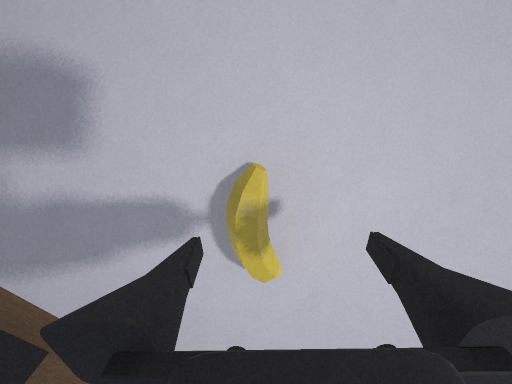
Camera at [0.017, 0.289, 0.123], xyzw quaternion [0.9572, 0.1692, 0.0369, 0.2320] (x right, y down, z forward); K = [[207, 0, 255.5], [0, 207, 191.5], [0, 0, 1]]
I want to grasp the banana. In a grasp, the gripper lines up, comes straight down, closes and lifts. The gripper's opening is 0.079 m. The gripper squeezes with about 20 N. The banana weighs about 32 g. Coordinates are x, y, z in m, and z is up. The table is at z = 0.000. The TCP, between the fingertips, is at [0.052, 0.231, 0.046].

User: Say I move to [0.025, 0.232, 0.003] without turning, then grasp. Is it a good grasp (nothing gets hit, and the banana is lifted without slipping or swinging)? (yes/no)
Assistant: yes

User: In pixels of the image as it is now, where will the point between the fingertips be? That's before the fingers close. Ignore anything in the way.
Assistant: [239, 184]

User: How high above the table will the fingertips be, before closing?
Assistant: 0.003 m

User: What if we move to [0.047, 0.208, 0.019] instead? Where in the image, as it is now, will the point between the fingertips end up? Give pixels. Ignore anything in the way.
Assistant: [258, 237]

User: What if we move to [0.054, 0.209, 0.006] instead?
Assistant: [268, 227]

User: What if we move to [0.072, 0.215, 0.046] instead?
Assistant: [307, 274]

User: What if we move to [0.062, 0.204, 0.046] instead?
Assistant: [282, 284]
